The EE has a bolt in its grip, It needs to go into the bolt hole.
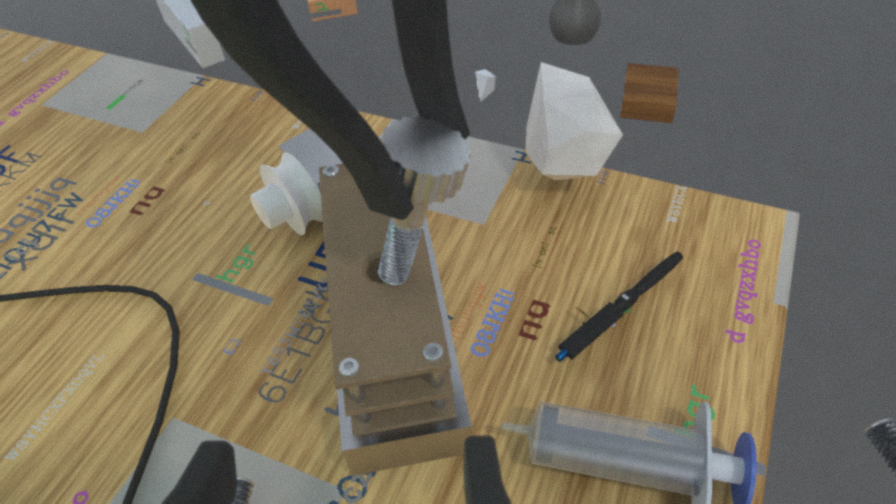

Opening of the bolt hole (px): (382, 266)
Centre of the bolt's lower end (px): (393, 274)
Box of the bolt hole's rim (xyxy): [365, 253, 399, 280]
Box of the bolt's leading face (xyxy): [378, 262, 408, 285]
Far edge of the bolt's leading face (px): (391, 262)
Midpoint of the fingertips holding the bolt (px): (422, 173)
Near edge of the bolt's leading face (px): (395, 285)
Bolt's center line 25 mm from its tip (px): (404, 229)
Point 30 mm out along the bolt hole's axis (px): (371, 213)
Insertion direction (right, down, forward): [0.06, 0.65, 0.76]
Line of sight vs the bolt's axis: 41°
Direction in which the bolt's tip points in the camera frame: [-0.22, 0.66, 0.72]
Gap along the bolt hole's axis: 0.17 cm
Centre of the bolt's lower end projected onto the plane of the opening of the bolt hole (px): (393, 276)
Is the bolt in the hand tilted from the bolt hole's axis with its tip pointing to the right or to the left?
Left
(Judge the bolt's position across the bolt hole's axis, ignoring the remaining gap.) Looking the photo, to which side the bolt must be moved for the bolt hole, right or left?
Left
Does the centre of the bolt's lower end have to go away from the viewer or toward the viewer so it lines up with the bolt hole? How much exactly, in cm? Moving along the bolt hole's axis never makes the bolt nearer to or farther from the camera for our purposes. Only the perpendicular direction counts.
0.59 cm away
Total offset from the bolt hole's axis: 0.68 cm
